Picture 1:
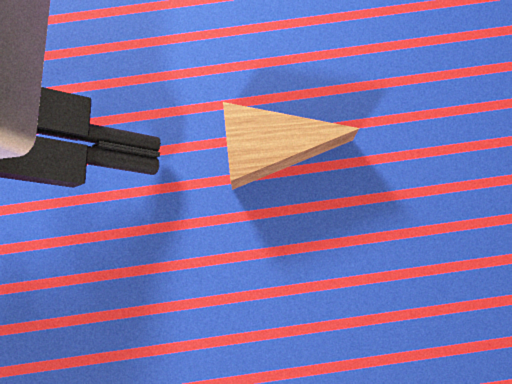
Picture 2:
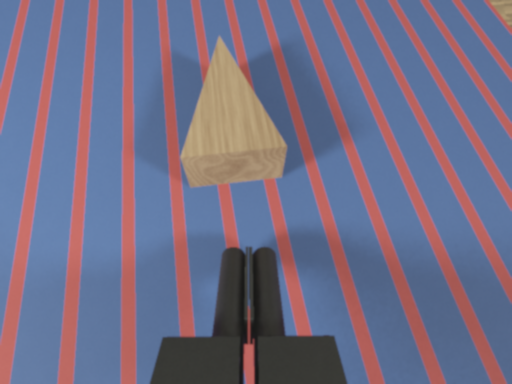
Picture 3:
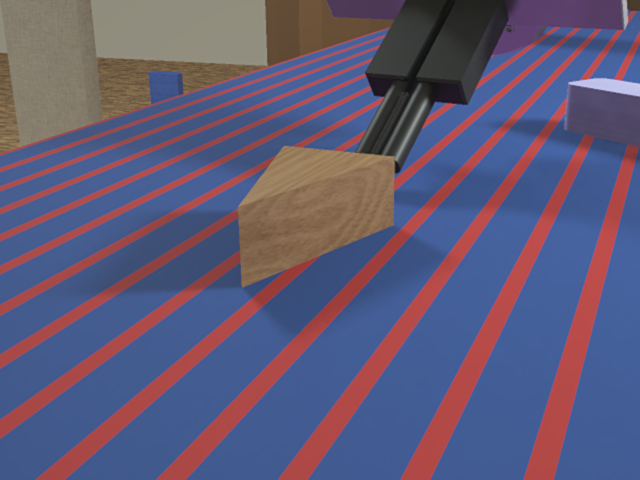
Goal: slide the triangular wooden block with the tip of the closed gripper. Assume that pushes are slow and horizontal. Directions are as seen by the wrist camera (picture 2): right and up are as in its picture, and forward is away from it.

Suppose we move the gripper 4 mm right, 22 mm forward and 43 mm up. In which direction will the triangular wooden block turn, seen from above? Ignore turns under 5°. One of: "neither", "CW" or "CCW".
CCW
